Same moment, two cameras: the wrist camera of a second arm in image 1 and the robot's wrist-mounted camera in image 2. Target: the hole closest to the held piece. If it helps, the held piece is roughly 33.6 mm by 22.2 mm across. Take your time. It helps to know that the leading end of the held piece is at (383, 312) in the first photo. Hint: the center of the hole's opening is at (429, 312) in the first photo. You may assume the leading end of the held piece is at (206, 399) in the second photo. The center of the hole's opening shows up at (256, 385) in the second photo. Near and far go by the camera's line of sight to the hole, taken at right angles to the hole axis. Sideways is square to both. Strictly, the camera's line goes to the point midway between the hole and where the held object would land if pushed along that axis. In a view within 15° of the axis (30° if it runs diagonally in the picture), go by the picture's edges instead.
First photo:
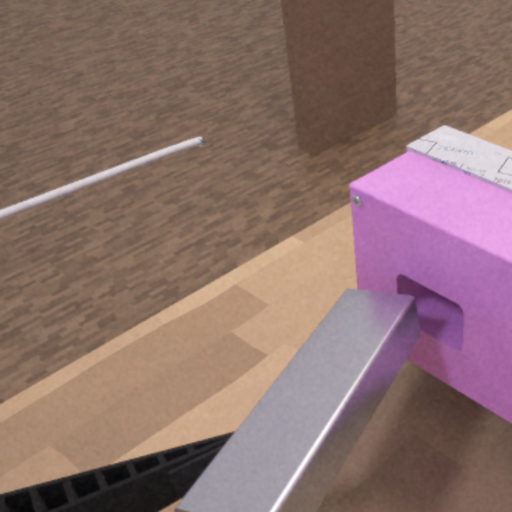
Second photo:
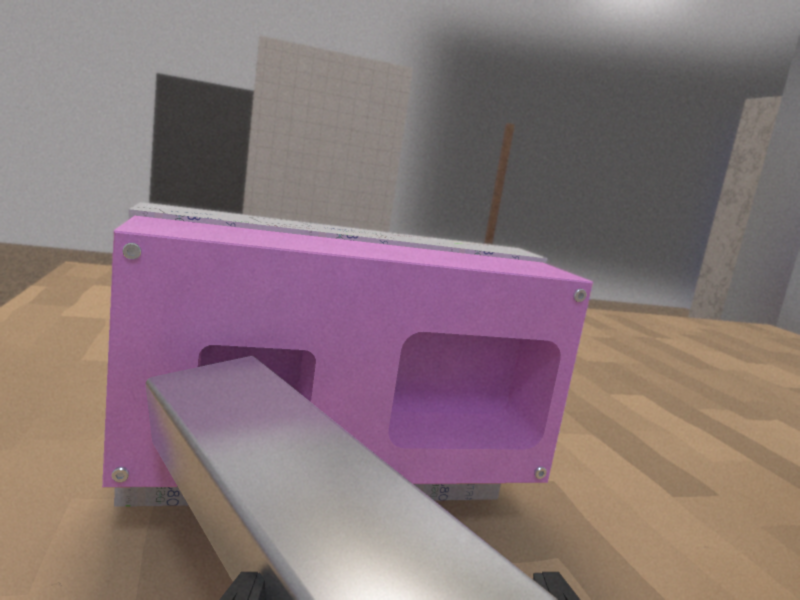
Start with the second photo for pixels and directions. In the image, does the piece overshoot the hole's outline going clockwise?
No.
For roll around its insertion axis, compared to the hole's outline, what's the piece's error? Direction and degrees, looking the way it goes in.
Counterclockwise 9°
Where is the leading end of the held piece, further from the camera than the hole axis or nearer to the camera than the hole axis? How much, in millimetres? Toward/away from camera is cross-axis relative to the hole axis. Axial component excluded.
nearer, 1 mm
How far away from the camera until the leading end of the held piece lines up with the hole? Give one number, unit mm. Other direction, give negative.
1
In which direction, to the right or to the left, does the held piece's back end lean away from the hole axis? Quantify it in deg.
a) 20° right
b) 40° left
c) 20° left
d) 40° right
a
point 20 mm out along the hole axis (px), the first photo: (398, 335)
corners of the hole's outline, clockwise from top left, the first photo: (396, 271), (464, 307), (462, 354), (397, 317)
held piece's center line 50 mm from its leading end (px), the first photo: (331, 387)
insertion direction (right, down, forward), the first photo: [0.65, -0.48, 0.60]
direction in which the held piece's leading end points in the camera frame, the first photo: [0.35, -0.56, 0.75]
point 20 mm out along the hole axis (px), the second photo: (258, 410)
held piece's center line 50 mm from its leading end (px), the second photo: (271, 474)
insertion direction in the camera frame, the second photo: [-0.27, -0.25, 0.93]
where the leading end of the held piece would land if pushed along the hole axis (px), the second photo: (208, 383)
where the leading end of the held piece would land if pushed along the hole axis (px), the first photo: (403, 298)
